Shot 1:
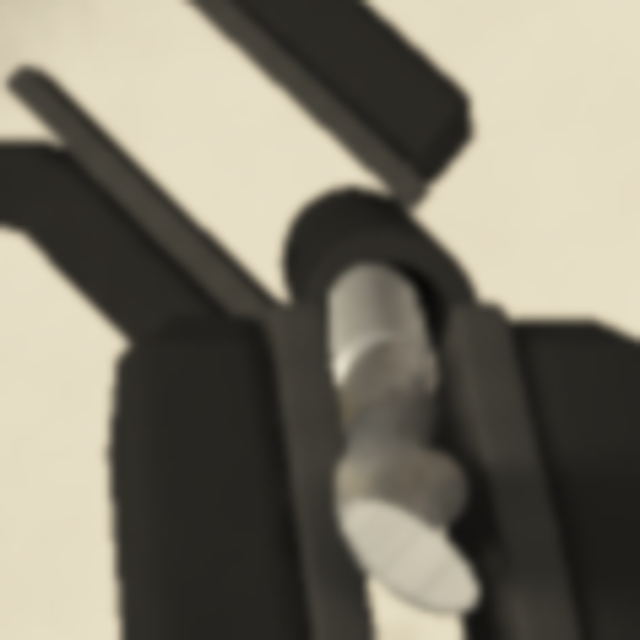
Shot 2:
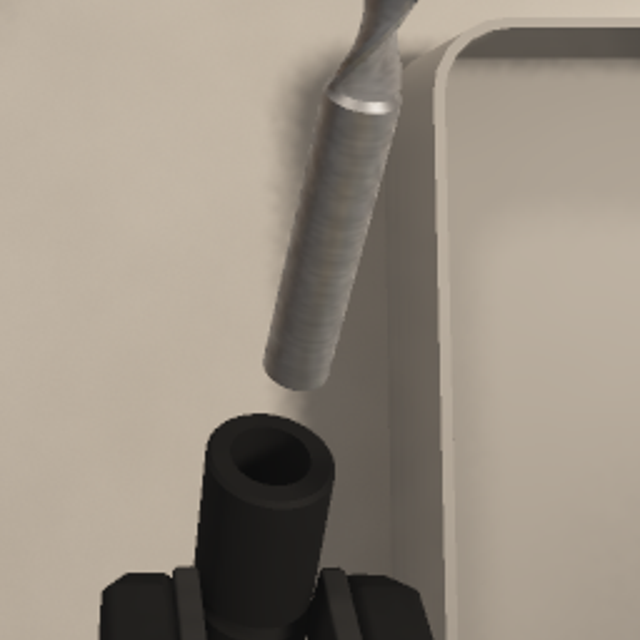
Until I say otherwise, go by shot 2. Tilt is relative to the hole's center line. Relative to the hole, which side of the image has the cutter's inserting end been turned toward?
Left
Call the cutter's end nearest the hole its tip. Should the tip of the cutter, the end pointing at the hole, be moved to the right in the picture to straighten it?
Yes
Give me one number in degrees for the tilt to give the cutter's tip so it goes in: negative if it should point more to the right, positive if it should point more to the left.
-4°
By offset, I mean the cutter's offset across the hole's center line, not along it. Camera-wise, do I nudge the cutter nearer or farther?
farther
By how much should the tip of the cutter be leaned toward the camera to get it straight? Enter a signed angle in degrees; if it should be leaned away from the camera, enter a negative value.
3°
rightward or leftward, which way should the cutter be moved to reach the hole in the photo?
leftward
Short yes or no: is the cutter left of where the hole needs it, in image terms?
No
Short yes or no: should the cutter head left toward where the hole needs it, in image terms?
Yes
